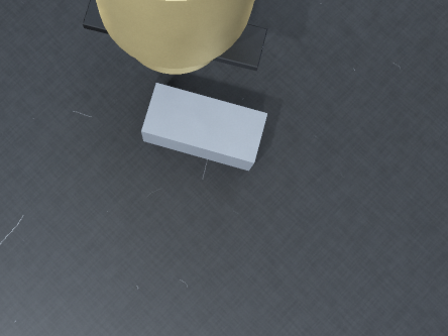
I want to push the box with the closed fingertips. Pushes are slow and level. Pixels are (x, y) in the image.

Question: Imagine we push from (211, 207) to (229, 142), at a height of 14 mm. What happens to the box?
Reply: It slides, and turns counterclockwise by about 15° (seen from above).
